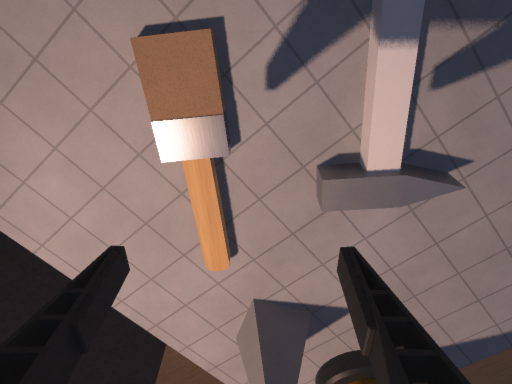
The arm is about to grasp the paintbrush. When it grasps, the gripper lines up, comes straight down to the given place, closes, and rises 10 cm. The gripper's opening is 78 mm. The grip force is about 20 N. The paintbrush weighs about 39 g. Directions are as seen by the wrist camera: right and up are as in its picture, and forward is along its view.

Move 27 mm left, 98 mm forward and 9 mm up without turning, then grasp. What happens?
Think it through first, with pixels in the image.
Open fingertips: [144, 214] and [261, 215]
Their height above the table: 16 mm
Way in: clear.
Between the pads: nothing. They close 4 mm short of it.
Answer: The fingers miss it, and close on air.

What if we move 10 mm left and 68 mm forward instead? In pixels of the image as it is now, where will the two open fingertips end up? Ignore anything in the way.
[156, 234] and [291, 234]

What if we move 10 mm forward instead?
[137, 252] and [331, 253]
